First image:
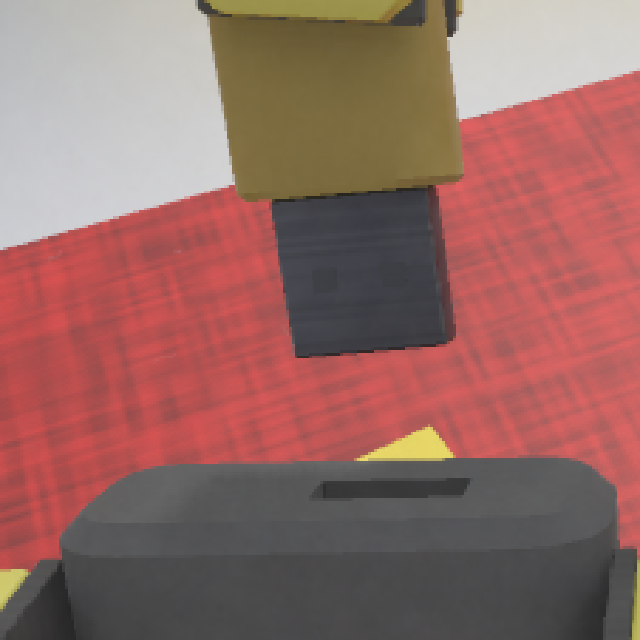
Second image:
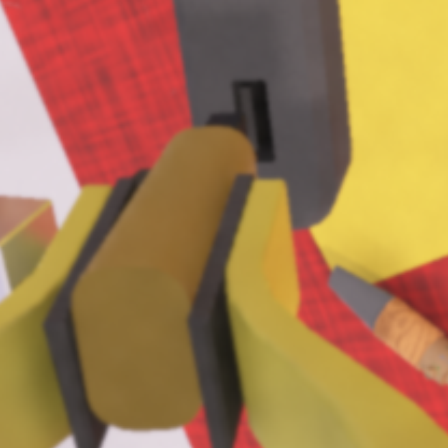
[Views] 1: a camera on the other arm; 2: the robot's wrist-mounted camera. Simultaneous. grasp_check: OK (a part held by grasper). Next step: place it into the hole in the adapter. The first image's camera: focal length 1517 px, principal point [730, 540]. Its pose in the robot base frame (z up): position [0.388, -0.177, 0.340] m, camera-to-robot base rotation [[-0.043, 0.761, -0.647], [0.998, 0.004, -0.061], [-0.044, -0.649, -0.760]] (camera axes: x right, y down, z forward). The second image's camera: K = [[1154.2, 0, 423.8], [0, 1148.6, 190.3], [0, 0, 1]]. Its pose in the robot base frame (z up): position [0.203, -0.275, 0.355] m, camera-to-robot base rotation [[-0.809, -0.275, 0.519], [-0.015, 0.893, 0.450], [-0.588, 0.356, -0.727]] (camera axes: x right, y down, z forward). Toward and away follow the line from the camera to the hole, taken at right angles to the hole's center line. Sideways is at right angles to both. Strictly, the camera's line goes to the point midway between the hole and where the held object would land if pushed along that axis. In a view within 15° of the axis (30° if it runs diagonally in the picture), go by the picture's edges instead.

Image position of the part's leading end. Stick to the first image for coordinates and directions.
[377, 348]
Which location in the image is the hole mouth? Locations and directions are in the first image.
[391, 488]
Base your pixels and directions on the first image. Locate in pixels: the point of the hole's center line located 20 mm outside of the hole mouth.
[367, 238]
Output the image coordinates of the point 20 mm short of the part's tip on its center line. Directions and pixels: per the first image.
[338, 83]
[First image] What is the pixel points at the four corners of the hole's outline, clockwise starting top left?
[322, 480], [472, 478], [462, 496], [307, 499]
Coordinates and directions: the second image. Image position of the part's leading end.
[232, 156]
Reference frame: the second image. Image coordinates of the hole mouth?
[253, 122]
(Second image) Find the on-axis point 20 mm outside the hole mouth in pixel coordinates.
[214, 186]
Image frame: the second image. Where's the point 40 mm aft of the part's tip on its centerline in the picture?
[162, 301]
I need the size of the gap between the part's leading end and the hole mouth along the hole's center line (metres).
0.0114 m
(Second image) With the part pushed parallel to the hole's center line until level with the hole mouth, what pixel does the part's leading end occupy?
[254, 121]
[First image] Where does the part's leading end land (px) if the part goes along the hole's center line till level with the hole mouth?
[390, 488]
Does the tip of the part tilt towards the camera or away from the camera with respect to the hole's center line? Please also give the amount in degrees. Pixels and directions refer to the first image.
Towards, 6°
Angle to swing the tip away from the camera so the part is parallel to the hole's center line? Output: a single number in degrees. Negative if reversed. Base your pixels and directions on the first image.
6
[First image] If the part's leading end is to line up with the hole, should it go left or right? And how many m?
Right, 0.0001 m
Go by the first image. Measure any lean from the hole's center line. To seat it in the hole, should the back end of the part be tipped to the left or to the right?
right
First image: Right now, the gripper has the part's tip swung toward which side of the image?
Right
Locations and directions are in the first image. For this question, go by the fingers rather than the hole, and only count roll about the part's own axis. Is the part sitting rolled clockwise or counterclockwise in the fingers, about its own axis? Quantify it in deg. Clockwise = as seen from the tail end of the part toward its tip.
0°
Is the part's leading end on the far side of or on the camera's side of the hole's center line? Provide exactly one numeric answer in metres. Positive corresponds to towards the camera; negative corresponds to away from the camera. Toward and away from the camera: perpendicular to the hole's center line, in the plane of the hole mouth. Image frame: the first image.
-0.0001
